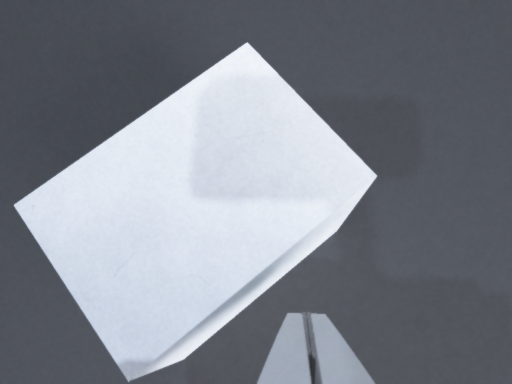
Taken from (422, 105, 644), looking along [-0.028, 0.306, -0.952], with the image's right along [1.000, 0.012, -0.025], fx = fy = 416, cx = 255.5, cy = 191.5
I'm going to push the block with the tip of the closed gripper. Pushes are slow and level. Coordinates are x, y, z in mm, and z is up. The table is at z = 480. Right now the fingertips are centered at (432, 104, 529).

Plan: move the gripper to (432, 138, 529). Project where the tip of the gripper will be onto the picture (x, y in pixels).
(302, 208)

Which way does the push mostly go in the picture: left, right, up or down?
up

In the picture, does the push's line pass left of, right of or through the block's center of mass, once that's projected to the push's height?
Right of it

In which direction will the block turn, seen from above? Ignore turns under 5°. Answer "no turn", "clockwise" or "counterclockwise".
counterclockwise

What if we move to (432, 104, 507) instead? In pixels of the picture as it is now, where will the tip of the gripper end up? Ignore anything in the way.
(298, 331)

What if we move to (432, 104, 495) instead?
(296, 330)

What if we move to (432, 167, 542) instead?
(303, 95)

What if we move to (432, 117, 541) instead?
(307, 276)

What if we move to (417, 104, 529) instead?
(246, 331)

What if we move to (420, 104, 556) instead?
(255, 333)
